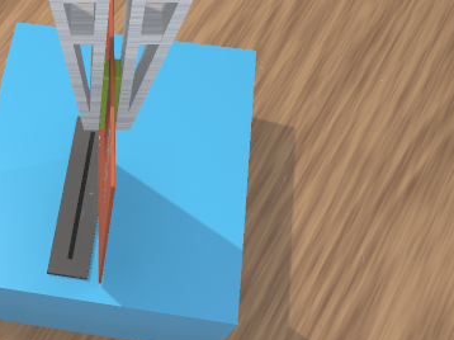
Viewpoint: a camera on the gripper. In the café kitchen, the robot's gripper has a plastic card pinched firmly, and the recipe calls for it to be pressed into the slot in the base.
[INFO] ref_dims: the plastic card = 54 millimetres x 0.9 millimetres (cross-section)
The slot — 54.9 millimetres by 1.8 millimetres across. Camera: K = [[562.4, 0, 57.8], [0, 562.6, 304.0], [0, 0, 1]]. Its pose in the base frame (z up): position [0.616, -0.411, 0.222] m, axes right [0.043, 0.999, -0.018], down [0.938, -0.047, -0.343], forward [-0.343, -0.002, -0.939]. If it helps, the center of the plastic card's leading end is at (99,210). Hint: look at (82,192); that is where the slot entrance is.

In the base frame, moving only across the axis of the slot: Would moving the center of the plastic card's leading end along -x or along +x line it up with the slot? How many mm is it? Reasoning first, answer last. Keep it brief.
Move right ≈ -6.8 mm, along [0.12, 0.99, 0.00]
Move farther from the camera ≈ 9.5 mm, along [-0.99, 0.12, 0.00]
x: -6.8 × 0.12 + 9.5 × -0.99 = -10.2 mm
=> -x, 10.2 mm
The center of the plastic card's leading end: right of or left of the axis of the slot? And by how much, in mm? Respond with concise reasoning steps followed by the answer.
Tip at (99,210), slot at (82,192)
Gap along the axis ≈ 4.4 mm
Pushed straight in, it lands at (98,216)
Its miss has a component of 18.6 px right
Scale that way ≈ 2.72 px/mm
Offset = 18.6 / 2.72 = 6.8 mm
=> right, 6.8 mm
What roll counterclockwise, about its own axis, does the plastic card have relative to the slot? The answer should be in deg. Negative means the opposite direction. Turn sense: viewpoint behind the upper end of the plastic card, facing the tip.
9
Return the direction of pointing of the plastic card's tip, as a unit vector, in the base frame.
[-0.16, 0.03, -0.99]
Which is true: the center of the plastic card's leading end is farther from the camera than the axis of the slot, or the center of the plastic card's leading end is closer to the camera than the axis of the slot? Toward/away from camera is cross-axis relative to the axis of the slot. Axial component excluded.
closer
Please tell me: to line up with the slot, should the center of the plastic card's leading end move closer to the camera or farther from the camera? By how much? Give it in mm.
farther, 9.5 mm
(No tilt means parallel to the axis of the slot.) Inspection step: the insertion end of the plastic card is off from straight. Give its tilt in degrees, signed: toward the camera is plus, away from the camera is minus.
-9°
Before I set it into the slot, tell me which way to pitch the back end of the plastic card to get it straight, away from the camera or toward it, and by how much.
Away from the camera by 9°
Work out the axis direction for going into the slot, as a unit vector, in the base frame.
[0.00, 0.00, -1.00]
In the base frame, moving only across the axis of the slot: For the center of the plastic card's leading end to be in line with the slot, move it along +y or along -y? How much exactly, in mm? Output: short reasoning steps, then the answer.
Move right ≈ -6.8 mm, along [0.12, 0.99, 0.00]
Move farther from the camera ≈ 9.5 mm, along [-0.99, 0.12, 0.00]
y: -6.8 × 0.99 + 9.5 × 0.12 = -5.6 mm
=> -y, 5.6 mm
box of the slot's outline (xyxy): [67, 132, 95, 258]
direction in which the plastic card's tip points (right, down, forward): [0.04, 0.19, 0.98]
